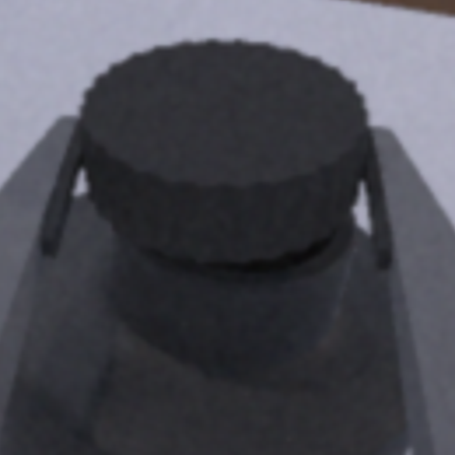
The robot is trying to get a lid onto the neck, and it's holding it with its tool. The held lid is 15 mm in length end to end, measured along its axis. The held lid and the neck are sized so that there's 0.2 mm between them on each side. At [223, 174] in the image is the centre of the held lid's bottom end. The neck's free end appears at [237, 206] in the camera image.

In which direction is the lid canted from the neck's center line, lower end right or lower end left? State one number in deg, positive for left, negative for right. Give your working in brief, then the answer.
Lower end at [223, 174]
10 mm back along its center line: [223, 128]
If it were straight, that would be at [230, 129]
The difference has a component of 6.9 px left
At about 5.67 px/mm, that's 6.9 / 5.67 = 1.2 mm
Its top leans asin(1.2 / 10) = 7° that way, so its lower end points right
Answer: -7
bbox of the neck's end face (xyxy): [118, 140, 354, 285]
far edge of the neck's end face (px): [247, 143]
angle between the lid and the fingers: 90 deg
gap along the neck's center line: 6.6 mm
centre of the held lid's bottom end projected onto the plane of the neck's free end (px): [218, 203]
